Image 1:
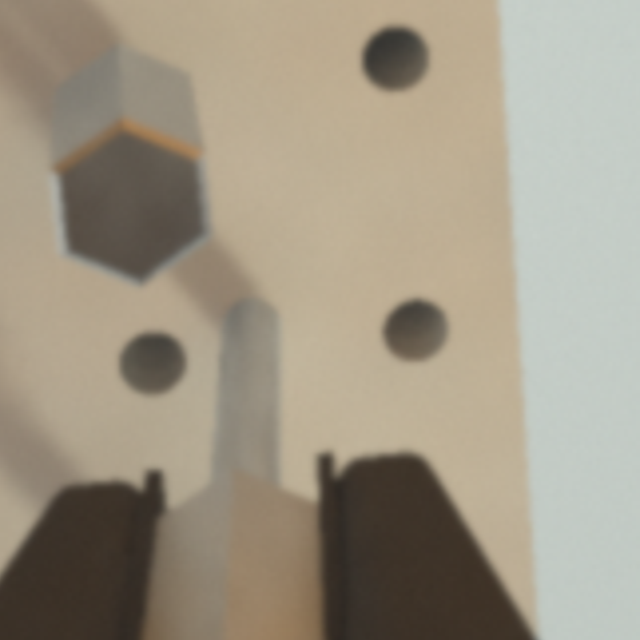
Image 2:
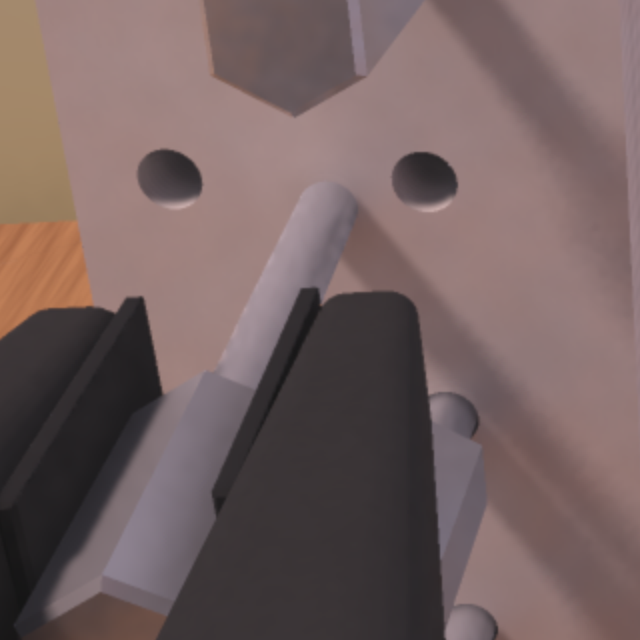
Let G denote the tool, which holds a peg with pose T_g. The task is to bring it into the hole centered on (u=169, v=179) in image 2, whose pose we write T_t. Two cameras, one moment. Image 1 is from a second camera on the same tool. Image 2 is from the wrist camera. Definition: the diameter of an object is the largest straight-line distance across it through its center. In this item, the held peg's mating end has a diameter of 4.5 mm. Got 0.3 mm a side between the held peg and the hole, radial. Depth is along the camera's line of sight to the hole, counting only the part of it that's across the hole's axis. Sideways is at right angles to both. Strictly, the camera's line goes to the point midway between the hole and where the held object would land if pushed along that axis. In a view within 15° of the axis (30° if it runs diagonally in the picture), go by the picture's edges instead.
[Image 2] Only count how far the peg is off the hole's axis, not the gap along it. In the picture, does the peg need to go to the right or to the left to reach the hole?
It needs to go to the left.
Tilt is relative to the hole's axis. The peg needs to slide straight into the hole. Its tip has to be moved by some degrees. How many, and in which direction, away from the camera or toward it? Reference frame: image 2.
4 degrees, toward the camera.
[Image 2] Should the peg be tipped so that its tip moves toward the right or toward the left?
Its tip should move toward the right.
